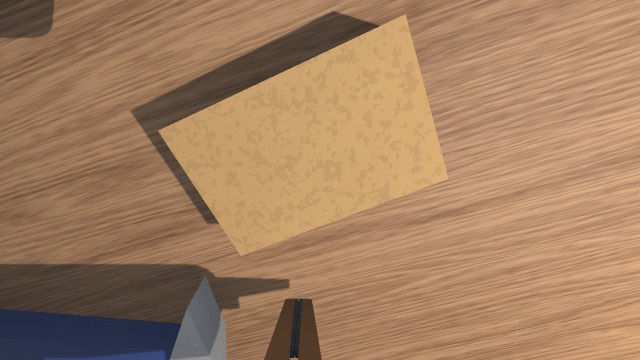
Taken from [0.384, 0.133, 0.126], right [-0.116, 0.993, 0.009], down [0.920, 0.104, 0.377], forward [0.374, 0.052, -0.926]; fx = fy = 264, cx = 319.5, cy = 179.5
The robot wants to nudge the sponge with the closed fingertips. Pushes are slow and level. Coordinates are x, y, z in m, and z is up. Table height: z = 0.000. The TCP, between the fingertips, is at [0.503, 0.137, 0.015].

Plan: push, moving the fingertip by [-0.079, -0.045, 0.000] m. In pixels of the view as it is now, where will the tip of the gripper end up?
[212, 159]

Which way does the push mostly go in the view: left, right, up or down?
up

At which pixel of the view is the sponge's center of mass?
[309, 146]

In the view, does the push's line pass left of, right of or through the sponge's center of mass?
Left of it

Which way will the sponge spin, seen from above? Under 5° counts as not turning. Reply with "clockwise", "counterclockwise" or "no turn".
clockwise

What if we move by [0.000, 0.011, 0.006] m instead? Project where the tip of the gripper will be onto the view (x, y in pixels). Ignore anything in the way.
[318, 312]

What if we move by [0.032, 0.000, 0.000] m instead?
[294, 340]
